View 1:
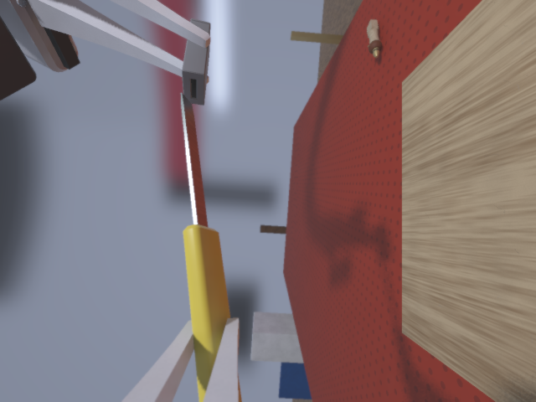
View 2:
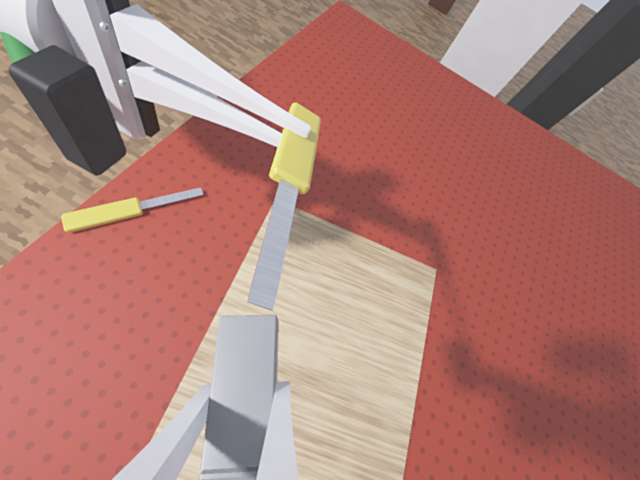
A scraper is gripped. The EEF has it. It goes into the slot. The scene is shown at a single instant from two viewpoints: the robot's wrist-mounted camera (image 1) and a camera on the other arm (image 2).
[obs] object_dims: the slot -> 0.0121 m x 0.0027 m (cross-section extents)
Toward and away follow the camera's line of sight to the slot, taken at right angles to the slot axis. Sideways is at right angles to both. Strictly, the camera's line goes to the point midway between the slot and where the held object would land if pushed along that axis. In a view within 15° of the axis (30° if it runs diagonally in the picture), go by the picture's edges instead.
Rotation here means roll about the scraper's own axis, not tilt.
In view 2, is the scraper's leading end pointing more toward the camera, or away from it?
toward
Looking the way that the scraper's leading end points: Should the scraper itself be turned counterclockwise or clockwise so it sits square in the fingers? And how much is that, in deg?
15° clockwise
